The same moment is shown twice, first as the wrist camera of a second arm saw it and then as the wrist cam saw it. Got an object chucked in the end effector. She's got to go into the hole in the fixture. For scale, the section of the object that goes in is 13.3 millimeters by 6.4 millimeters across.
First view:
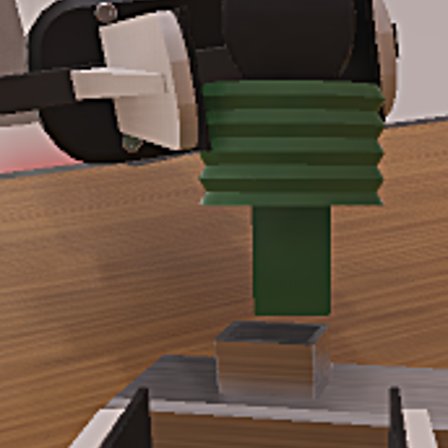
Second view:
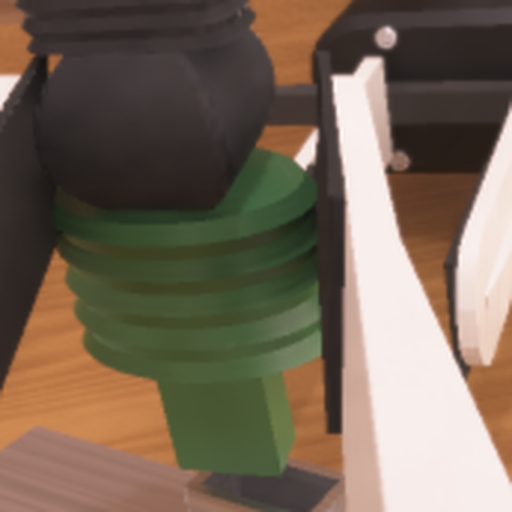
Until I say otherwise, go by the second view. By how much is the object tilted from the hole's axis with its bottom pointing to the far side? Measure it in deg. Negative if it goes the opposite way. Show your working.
If it were straight, the object would be seen about 59° from end-on
It's seen about 50° from end-on
Its top leans 59 - 50 = 9° to the near side, so its bottom points to the far side
Answer: 9
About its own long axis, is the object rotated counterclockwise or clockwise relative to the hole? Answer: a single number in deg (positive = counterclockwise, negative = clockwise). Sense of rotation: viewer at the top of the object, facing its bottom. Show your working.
Across its bottom, its midline runs from (190, 452) to (287, 459)
Matched to the hole, that would run from (196, 443) to (282, 468)
So it's rolled about 15° counterclockwise
Answer: 15
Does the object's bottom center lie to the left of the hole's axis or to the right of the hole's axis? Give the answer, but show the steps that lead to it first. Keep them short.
Bottom at (238, 455), hole at (270, 481)
Gap along the axis ≈ 3.2 mm
Pushed straight in, it lands at (240, 479)
Its miss has a component of 29.5 px left
Scale that way ≈ 8.15 px/mm
Offset = 29.5 / 8.15 = 3.6 mm
Answer: Left
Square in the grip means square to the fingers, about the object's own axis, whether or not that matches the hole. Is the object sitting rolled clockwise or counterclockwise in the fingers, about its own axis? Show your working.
Across its bottom, its midline runs from (190, 452) to (287, 459)
Square in the fingers, that would run from (187, 462) to (289, 449)
So it's rolled about 16° clockwise
Answer: Clockwise
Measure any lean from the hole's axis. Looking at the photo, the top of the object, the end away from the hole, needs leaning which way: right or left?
right
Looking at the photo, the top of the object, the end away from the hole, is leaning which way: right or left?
left
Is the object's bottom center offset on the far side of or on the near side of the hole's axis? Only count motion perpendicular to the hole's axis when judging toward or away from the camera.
Far side
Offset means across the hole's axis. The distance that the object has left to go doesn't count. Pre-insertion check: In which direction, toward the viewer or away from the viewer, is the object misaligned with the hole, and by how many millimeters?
Away from the viewer, 1.2 mm
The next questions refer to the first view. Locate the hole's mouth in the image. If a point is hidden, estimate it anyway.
(272, 332)
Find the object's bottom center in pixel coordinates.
(292, 313)
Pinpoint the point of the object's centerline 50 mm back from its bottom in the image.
(290, 12)
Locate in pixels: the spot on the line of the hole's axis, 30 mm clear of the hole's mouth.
(260, 160)
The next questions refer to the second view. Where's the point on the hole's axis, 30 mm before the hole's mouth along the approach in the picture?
(251, 252)
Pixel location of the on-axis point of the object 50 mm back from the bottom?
(153, 87)
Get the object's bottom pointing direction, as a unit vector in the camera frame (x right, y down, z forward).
[0.16, 0.89, 0.41]
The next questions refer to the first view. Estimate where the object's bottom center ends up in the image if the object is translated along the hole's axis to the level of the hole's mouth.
(293, 331)
